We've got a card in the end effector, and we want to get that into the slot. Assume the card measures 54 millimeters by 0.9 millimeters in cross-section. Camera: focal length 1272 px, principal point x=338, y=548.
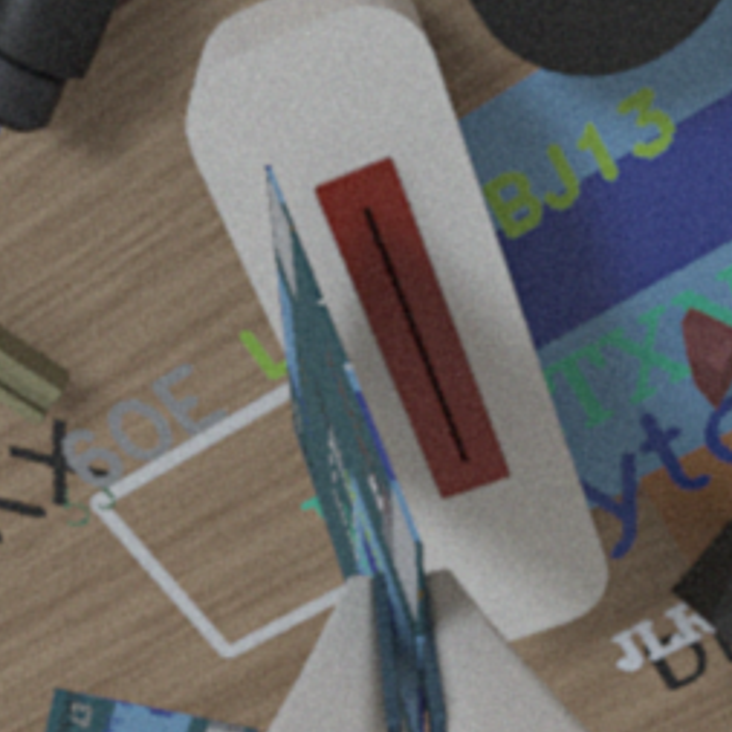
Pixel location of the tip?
x=282, y=307
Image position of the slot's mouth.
x=419, y=343
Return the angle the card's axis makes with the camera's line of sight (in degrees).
36
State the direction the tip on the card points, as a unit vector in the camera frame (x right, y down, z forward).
[-0.23, -0.69, 0.68]
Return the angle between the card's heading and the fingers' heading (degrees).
17
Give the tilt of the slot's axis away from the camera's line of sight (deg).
25
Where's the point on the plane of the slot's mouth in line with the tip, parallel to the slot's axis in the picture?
x=283, y=282
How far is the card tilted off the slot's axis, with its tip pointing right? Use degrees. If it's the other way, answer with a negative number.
-11
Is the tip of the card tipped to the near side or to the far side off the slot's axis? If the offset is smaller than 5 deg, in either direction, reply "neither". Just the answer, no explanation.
near side
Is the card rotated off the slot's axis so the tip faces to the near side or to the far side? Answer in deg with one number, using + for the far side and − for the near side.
-13
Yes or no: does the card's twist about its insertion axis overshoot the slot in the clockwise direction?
Yes
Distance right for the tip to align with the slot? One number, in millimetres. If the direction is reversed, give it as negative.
23.4
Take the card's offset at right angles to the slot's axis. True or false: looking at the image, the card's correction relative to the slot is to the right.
True
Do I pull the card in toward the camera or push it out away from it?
Push it out away from the camera, 14.3 mm.
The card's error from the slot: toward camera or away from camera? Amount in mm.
Toward camera, 14.3 mm.
